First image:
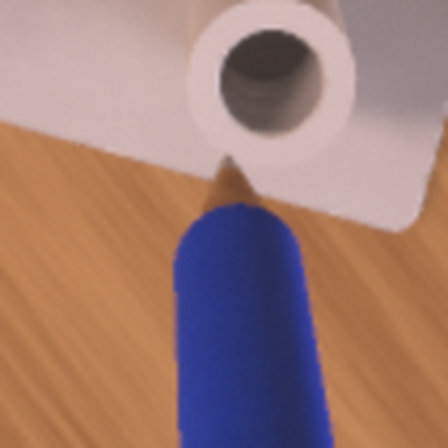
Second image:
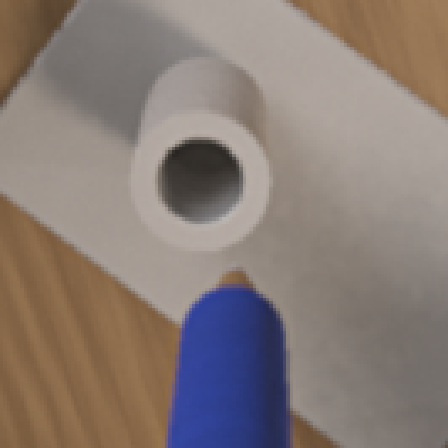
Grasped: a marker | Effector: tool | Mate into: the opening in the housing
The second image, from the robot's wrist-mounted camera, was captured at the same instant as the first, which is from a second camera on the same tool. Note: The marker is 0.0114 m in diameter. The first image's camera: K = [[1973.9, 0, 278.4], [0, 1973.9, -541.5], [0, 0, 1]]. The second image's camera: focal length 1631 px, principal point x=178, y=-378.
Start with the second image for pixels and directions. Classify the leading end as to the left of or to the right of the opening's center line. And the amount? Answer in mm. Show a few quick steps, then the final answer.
Leading end at x=235, y=267, opening at x=200, y=181
Gap along the axis ≈ 25.2 mm
Pushed straight in, it lands at x=237, y=194
Its miss has a component of 38.1 px right
Scale that way ≈ 7.31 px/mm
Offset = 38.1 / 7.31 = 5.2 mm
Answer: 5.2 mm right
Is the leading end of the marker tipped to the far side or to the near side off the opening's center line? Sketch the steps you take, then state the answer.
If it were straight, the marker would be seen about 22° from end-on
It's seen about 18° from end-on
Its tail end leans 22 - 18 = 4° to the near side, so its leading end points to the far side
Answer: far side
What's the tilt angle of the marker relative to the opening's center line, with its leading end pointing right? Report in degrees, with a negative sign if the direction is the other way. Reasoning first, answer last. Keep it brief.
Leading end at x=235, y=267
30 mm back along its center line: x=232, y=362
If it were straight, that would be at x=233, y=382
The difference has a component of 1.8 px left
At about 9.72 px/mm, that's 1.8 / 9.72 = 0.2 mm
Its tail end leans asin(0.2 / 30) = 0° that way
Answer: 0
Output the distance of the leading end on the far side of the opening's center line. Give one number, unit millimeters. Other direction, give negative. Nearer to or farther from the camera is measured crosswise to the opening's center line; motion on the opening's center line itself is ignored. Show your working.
The second image: leading end at x=235, y=267, opening at x=200, y=181
The first image: leading end at x=227, y=159, opening at x=271, y=82
Let g be the gap along the axis, d the offset away from the second image's camera, and s the offset to the right in the second image
s ≈ 5.2 mm
In the second image it looks 9.4 mm out along the axis: 0.33 g + 0.94 d - 0.03 s = 9.4
In the first image it looks 6.7 mm out along the axis: 0.29 g - 0.95 d + 0.15 s = 6.7
Solving: g = 25.0 mm, d = 1.4 mm
Answer: 1.4
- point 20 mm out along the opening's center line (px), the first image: x=278, y=140
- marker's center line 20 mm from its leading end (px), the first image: x=236, y=248
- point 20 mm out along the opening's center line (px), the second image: x=195, y=236
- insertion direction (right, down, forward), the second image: [0.04, 0.00, 1.00]
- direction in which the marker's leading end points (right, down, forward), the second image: [0.05, 0.07, 1.00]
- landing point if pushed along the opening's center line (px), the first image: x=223, y=84
